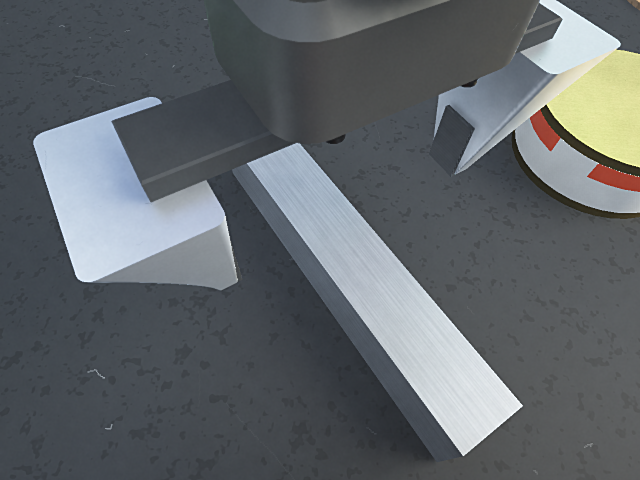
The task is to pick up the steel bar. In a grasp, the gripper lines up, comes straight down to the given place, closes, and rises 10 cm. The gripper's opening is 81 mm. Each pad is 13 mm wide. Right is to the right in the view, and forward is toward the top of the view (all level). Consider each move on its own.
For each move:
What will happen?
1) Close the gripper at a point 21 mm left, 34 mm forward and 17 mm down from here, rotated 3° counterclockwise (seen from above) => The fingers miss it, and close on air.
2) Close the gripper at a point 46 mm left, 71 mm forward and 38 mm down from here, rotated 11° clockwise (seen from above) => It slips out as the fingers close.
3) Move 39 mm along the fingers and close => It's held firmly, and lifts cleanly.
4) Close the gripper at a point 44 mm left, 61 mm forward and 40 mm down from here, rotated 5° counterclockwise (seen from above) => It swings in the fingers, since they grip too far from its center of mass.
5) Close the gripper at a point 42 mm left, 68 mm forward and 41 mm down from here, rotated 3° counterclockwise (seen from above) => It swings in the fingers, since they grip too far from its center of mass.
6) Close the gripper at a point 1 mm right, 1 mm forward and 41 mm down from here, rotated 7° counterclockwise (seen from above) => It's held firmly, and lifts cleanly.
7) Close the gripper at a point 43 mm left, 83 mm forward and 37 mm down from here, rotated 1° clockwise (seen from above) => The fingers miss it, and close on air.
